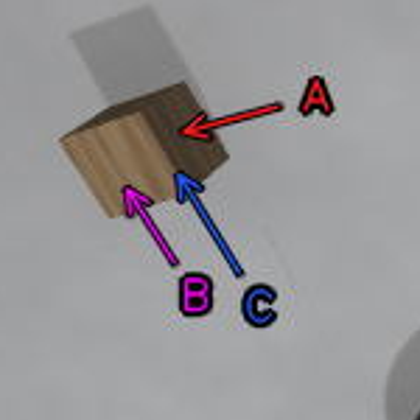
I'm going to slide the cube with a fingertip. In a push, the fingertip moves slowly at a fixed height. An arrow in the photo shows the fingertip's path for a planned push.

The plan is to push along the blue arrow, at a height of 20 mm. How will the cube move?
It slides, and turns counterclockwise by about 25° (seen from above).
